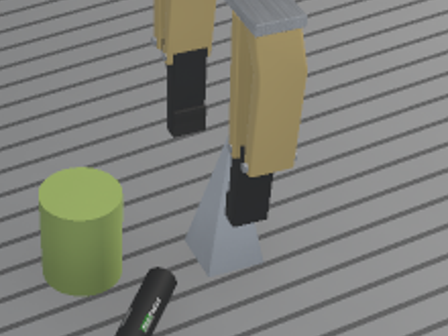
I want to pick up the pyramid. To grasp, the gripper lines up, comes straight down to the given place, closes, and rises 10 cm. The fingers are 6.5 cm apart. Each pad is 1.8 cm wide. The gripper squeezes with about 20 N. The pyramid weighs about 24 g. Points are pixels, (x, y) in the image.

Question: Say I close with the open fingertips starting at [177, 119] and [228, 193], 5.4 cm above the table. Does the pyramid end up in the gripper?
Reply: Yes
